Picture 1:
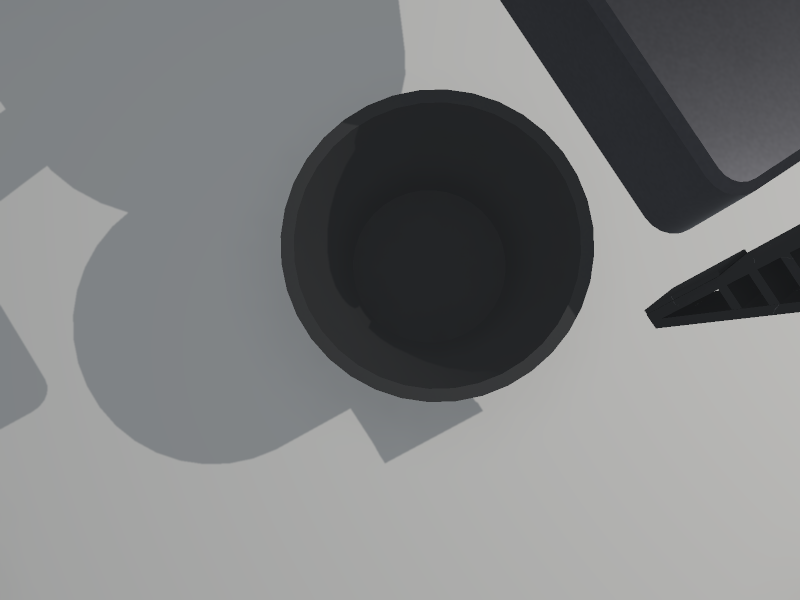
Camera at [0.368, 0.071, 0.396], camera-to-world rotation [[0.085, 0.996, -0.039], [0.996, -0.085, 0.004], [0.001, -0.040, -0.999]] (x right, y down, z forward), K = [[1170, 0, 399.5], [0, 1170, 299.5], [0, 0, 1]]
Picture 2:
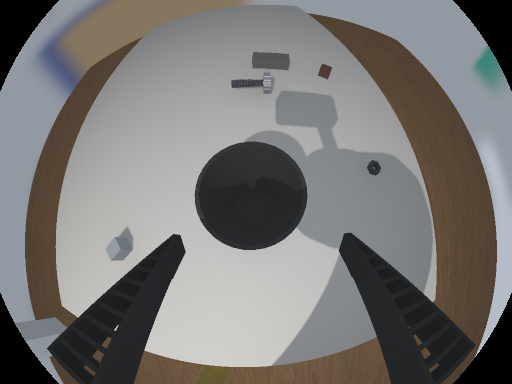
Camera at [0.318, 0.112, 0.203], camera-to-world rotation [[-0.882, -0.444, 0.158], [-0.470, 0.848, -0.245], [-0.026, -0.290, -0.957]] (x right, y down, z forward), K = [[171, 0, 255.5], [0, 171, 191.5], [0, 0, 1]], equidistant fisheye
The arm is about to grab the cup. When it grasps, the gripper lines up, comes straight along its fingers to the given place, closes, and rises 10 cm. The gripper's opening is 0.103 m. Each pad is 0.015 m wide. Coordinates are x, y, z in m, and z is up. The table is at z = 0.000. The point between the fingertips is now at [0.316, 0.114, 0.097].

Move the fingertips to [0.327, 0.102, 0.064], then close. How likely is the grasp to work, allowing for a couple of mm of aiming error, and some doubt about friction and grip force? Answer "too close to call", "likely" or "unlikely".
too close to call

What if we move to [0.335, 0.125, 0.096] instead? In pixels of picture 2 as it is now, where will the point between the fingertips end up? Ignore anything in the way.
[227, 247]

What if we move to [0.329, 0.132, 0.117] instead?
[221, 266]
